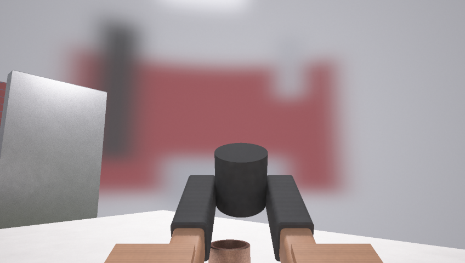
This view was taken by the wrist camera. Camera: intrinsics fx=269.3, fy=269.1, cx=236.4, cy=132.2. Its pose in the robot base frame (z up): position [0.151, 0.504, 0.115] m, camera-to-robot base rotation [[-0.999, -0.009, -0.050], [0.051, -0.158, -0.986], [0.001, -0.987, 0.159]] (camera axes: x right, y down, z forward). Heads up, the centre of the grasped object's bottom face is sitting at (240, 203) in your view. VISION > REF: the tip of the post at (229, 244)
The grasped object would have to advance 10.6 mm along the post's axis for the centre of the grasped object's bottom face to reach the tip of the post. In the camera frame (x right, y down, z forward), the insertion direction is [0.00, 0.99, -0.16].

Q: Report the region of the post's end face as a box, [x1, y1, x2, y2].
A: [208, 239, 250, 249]

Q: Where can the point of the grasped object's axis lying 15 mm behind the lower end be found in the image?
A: (241, 164)

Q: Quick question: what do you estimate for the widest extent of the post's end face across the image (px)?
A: 42 px

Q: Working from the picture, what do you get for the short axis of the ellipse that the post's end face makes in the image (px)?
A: 10 px

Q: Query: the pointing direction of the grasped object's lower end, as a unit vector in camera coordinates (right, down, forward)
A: [0.00, 0.95, 0.30]

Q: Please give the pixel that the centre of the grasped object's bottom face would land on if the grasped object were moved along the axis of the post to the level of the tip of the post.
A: (240, 234)

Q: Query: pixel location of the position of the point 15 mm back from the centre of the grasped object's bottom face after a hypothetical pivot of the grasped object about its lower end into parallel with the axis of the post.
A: (240, 161)

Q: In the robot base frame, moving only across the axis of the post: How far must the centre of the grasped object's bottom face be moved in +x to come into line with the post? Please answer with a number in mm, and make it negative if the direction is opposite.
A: 4

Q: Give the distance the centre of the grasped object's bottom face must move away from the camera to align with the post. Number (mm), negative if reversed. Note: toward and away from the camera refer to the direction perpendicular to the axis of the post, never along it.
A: -14

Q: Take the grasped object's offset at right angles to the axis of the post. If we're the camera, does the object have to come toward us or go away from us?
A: toward us

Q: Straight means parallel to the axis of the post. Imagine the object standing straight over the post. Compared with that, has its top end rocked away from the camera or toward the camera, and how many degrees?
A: Toward the camera, 26 degrees.

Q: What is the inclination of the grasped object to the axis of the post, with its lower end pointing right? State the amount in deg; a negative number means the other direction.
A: 0

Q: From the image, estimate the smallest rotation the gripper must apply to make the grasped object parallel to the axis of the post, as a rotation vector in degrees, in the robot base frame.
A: [26, -1, 0]

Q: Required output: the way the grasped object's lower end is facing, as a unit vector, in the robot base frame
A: [-0.02, -0.45, -0.90]

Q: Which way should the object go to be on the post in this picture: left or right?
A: left

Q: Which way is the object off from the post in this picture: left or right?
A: right

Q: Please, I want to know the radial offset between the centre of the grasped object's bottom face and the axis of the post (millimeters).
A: 15 mm

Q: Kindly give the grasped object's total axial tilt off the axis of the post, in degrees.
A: 26°
